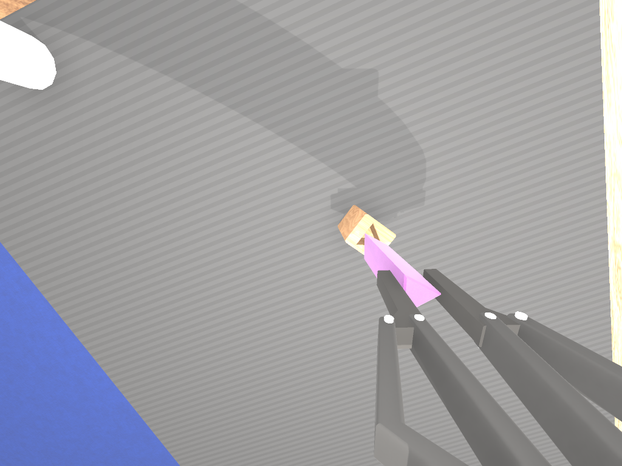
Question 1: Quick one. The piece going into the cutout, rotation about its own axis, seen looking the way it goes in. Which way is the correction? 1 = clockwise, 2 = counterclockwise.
1
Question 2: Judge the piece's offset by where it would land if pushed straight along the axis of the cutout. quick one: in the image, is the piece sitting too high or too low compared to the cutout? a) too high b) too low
b
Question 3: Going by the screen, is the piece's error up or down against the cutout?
The error is down on the screen.
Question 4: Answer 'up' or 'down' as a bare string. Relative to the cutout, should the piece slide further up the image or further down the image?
up
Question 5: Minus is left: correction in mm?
2 mm
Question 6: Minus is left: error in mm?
-2 mm
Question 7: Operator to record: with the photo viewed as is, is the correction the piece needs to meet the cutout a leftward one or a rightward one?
Rightward
